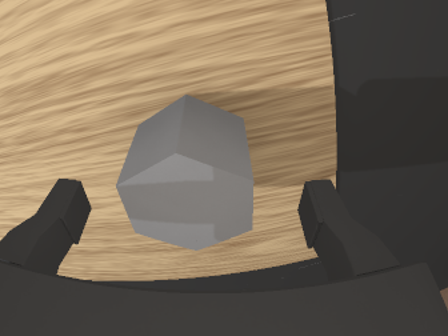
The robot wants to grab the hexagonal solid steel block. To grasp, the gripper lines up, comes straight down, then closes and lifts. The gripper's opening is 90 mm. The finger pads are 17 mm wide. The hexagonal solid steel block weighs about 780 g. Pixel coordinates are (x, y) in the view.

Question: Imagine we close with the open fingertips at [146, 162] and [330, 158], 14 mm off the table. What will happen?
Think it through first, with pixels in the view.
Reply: Way in: a finger hits the hexagonal solid steel block at [137, 219].
Answer: A finger hits the hexagonal solid steel block on the way in.
